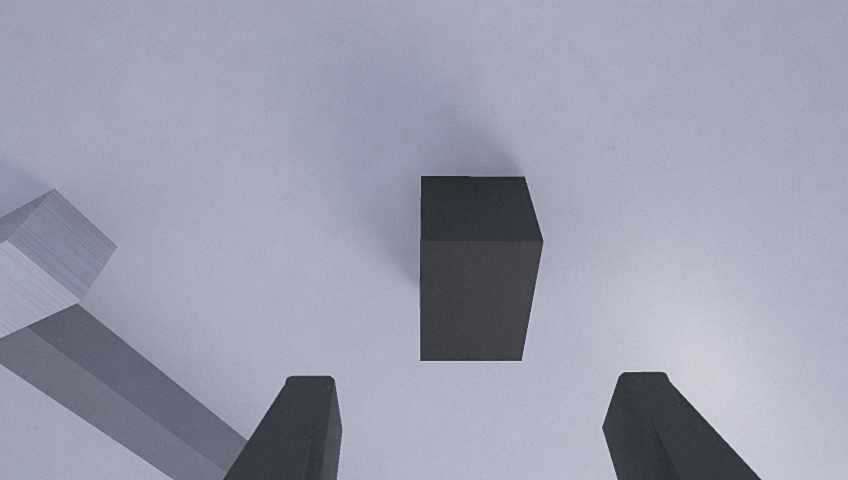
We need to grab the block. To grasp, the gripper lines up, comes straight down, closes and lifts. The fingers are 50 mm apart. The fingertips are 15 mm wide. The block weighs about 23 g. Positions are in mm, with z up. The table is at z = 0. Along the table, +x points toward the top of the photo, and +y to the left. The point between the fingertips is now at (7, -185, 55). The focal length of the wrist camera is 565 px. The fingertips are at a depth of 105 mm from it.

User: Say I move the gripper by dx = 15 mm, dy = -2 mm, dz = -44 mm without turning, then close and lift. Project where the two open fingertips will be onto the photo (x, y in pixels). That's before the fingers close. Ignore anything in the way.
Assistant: (360, 203) and (578, 201)

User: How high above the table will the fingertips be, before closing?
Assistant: 11 mm

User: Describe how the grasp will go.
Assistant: It's held firmly, and lifts cleanly.

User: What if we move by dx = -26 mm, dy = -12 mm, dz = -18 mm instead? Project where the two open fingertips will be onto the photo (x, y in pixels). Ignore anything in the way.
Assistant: (408, 406) and (618, 404)

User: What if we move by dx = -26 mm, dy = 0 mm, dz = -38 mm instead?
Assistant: (363, 344) and (550, 342)
